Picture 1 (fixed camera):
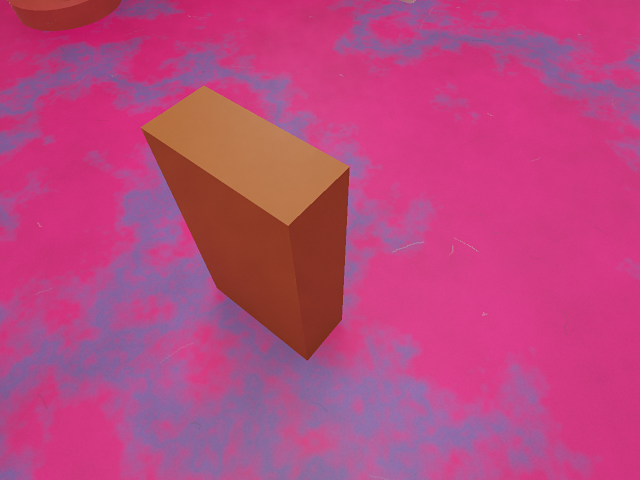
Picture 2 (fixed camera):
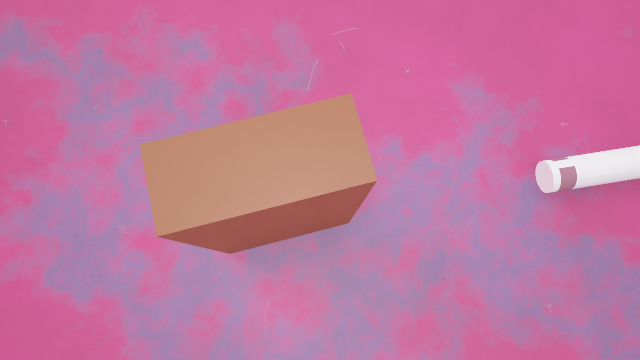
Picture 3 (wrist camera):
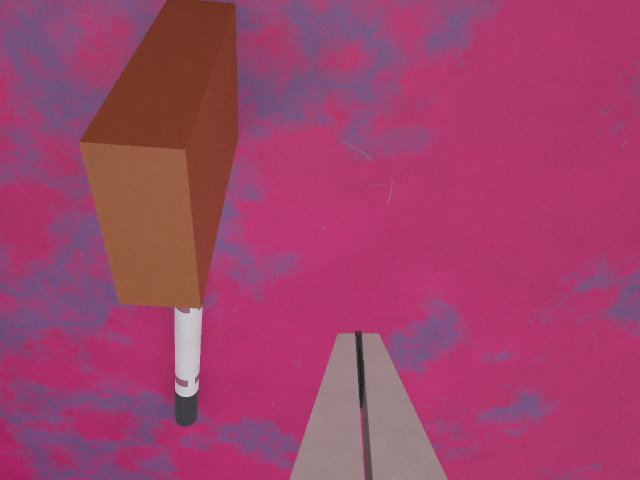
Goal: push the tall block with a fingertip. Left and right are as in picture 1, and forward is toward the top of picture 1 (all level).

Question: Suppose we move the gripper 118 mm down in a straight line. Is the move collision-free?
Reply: No
